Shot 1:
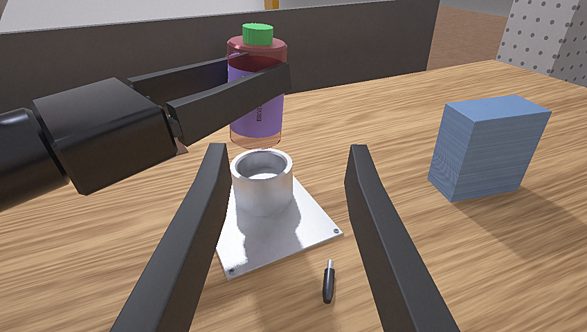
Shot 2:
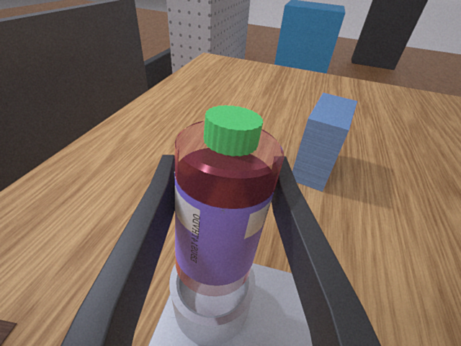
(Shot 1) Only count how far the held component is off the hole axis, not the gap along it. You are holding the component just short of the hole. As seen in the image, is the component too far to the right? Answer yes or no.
No
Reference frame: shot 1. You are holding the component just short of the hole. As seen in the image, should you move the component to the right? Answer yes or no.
Yes
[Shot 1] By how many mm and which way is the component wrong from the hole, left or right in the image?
3.2 mm left
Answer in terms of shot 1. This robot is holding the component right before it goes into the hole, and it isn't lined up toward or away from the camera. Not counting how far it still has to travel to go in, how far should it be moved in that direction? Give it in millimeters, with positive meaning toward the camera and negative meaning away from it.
-1.8 mm
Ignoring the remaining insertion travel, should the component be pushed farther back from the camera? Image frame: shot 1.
Yes.
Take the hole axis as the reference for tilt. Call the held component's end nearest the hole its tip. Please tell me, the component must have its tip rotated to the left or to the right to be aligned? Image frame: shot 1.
To the right.
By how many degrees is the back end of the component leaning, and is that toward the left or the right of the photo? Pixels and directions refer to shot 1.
6.1°, toward the right.
